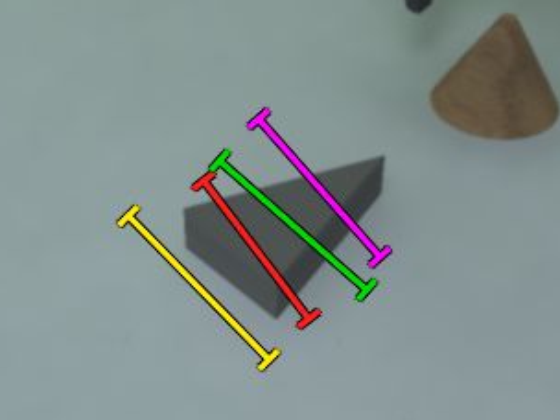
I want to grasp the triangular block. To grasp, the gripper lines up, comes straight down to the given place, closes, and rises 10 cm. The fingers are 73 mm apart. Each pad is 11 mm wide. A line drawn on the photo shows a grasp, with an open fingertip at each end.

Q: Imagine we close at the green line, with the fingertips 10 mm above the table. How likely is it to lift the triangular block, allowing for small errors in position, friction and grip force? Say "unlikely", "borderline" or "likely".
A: likely
